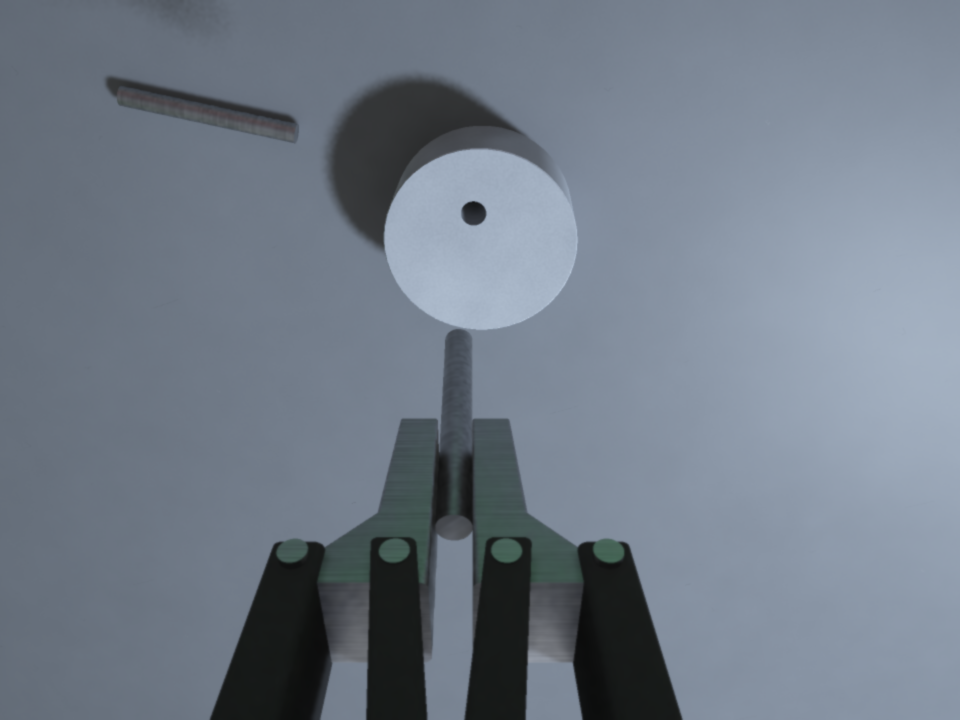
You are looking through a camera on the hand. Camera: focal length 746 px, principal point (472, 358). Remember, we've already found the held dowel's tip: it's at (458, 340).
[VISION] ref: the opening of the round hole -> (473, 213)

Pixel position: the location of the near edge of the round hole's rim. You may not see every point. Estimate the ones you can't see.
(475, 201)
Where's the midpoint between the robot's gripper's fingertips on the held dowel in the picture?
(455, 458)
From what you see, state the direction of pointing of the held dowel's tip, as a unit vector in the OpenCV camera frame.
[0.00, -0.58, 0.82]
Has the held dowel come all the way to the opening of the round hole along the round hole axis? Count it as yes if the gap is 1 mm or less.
no
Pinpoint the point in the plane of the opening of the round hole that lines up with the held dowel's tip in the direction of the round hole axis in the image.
(472, 225)
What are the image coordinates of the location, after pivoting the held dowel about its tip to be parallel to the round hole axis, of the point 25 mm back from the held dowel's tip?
(451, 399)
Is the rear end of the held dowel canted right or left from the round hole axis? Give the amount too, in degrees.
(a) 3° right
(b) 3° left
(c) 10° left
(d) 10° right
a
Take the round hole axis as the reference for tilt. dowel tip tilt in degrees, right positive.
-3
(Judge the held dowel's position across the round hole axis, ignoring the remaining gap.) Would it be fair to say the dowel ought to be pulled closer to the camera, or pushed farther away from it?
pulled
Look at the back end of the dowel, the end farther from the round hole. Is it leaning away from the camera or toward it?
Away
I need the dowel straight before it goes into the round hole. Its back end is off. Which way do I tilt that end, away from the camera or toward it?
Toward the camera.
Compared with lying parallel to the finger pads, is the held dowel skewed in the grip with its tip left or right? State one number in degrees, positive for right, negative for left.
0
